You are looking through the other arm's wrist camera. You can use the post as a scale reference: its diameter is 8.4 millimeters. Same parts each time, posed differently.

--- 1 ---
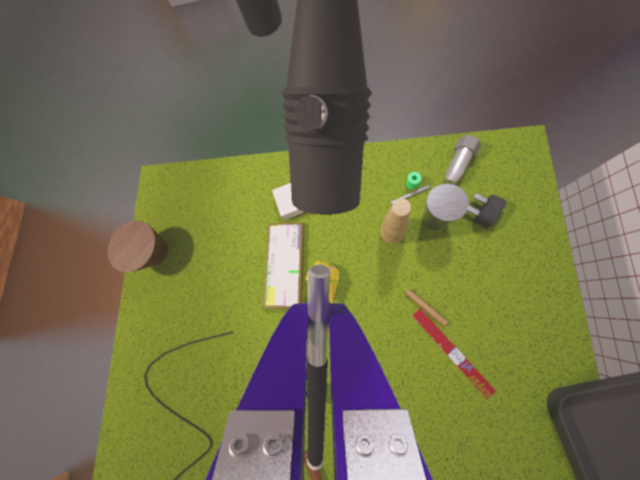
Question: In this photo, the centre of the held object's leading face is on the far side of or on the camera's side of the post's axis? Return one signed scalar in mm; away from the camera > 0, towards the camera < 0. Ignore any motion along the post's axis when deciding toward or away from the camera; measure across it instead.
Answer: -9.5
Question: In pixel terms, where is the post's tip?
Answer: [319, 269]
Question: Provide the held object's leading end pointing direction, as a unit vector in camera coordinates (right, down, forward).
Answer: [0.00, 0.88, 0.48]

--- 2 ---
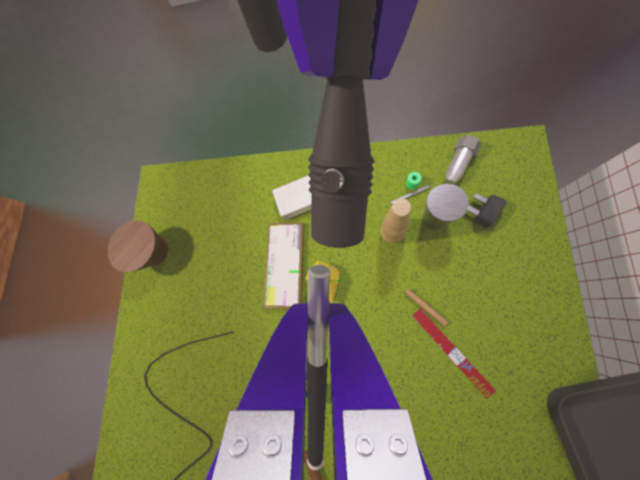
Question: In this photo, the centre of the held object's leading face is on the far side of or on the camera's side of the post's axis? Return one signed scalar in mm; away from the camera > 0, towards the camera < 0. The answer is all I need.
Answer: 6.1
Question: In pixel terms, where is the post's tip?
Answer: [319, 269]
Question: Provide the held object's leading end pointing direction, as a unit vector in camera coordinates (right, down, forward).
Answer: [-0.01, 0.89, 0.46]

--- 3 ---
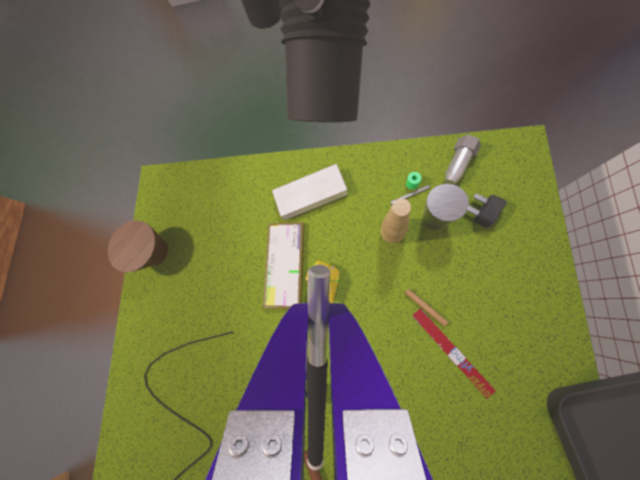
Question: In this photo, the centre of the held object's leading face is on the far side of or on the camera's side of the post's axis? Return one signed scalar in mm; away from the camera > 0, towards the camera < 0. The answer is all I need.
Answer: 0.0
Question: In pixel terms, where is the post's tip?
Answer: [319, 269]
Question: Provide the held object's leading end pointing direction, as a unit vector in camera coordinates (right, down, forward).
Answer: [-0.02, 0.88, 0.47]

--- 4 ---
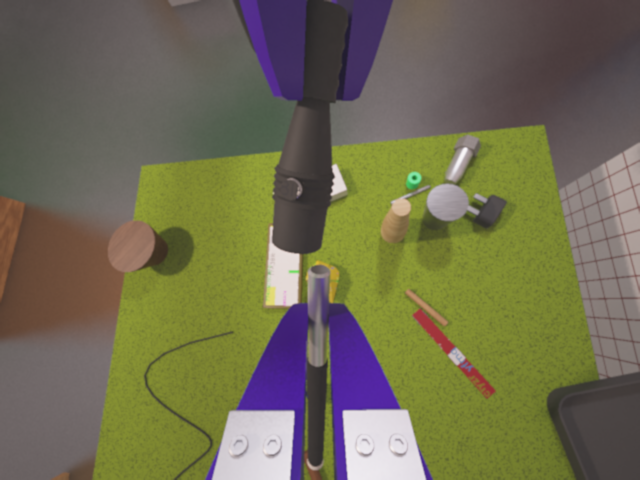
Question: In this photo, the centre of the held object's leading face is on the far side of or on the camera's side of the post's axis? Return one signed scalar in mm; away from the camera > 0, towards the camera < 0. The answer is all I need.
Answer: 9.7
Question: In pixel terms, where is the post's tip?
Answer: [319, 269]
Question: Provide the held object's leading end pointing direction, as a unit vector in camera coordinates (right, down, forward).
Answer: [-0.14, 0.91, 0.40]

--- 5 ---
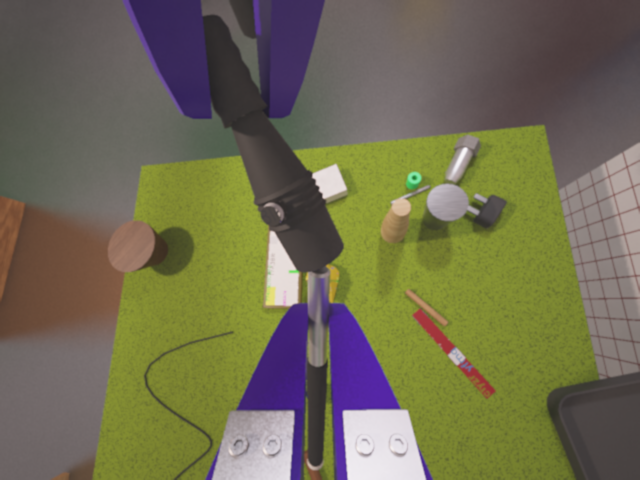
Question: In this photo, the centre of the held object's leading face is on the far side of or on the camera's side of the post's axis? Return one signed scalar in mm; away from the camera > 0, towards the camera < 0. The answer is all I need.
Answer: 0.2
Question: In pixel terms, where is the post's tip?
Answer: [319, 269]
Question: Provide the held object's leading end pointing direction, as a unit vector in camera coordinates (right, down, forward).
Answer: [0.43, 0.83, 0.37]

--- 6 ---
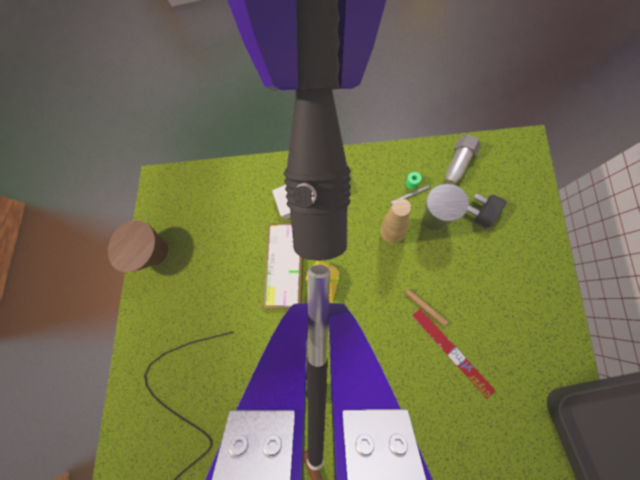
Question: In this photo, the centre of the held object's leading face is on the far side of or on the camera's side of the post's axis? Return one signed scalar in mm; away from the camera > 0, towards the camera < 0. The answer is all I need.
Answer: 2.4
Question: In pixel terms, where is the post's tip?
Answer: [319, 269]
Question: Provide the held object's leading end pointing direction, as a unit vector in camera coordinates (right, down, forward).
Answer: [0.04, 0.89, 0.46]
